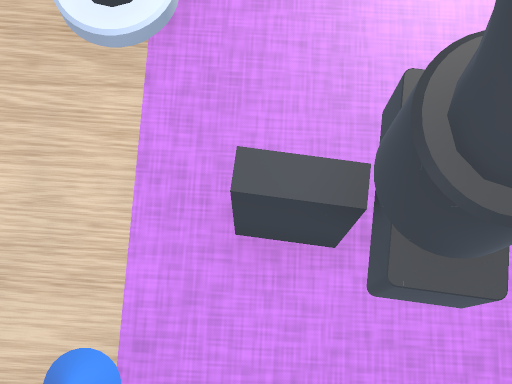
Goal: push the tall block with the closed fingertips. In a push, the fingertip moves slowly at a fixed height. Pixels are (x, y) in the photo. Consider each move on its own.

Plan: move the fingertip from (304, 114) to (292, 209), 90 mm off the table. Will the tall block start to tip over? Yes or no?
Yes

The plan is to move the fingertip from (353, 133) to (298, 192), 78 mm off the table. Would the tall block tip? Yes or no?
Yes
